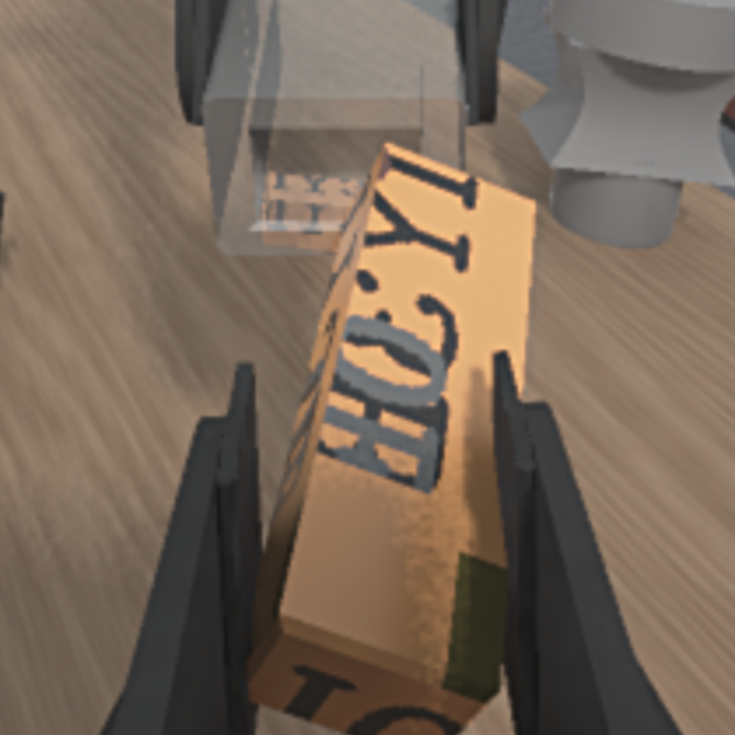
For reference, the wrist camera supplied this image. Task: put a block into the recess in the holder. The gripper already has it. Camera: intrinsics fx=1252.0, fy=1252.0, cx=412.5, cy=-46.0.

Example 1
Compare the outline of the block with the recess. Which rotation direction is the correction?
Counterclockwise
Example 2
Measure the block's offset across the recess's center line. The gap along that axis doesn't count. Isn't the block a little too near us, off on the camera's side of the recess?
Yes
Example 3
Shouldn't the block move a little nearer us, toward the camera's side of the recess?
No
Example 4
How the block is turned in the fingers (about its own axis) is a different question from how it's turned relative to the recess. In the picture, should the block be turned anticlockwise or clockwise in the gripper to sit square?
anticlockwise
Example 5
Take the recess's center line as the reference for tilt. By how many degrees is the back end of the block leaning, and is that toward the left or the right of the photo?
7.0°, toward the left.
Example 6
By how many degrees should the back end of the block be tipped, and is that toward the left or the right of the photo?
7.0°, toward the right.
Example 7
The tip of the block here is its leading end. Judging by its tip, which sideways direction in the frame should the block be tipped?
Left
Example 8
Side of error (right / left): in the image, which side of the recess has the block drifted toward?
Right
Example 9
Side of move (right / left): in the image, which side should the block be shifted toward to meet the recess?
Left
